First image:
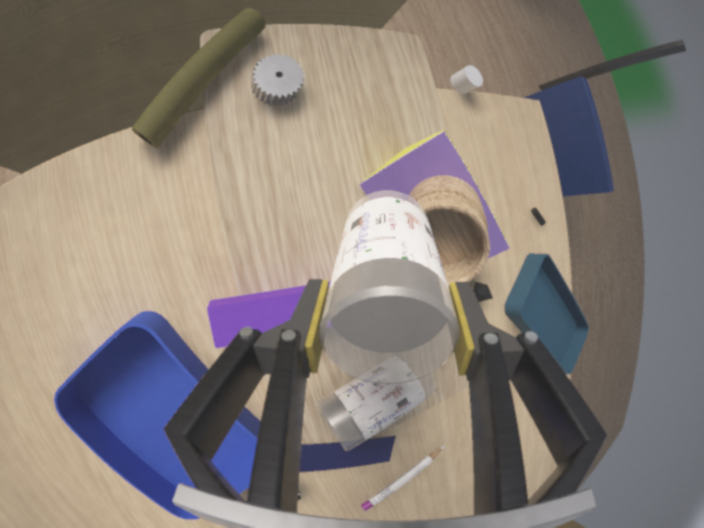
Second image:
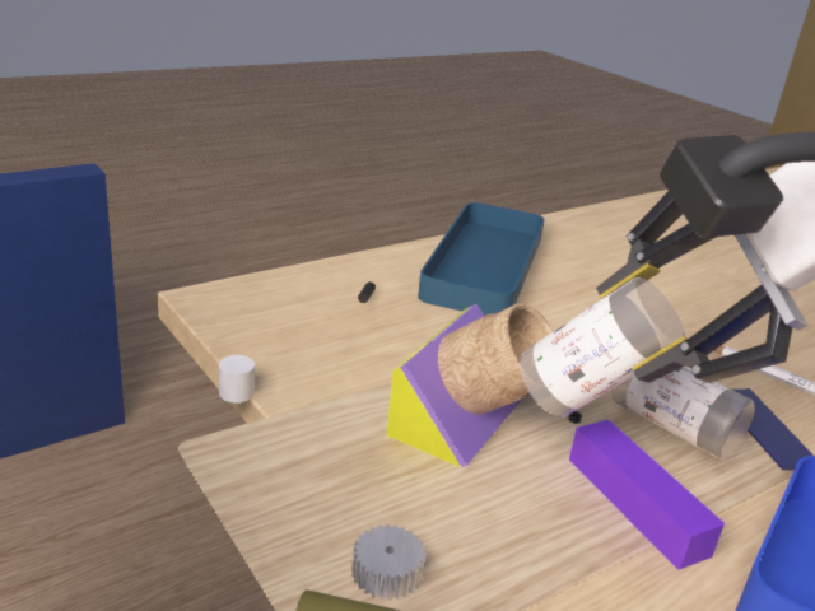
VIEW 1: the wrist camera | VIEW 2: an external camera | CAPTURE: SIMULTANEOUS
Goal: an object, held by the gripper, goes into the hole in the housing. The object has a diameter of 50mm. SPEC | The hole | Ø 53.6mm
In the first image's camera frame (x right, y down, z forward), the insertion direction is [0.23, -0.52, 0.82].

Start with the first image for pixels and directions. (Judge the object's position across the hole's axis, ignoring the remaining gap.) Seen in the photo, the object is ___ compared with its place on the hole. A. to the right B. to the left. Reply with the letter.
B
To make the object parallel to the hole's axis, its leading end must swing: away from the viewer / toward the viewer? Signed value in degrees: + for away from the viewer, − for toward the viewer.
-1
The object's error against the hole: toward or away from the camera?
Toward
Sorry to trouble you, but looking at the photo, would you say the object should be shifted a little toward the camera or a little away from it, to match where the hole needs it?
away
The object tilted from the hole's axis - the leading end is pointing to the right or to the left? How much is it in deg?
left, 10 degrees
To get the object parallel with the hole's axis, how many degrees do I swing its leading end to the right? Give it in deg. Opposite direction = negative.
10
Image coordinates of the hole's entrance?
[443, 249]
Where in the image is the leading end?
[387, 228]
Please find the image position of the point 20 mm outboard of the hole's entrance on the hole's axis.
[443, 265]
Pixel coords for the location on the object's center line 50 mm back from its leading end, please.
[388, 275]
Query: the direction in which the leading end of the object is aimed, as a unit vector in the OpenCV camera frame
[0.06, -0.53, 0.85]
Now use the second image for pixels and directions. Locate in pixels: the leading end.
[543, 384]
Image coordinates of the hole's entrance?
[534, 343]
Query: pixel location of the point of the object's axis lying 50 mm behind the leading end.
[603, 346]
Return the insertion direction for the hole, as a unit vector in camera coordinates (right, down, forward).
[-0.70, 0.37, 0.61]
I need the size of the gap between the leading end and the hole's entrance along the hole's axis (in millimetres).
10.5 mm
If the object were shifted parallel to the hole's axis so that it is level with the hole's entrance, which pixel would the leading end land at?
[530, 389]
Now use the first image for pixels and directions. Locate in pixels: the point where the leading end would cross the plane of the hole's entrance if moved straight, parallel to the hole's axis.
[389, 221]
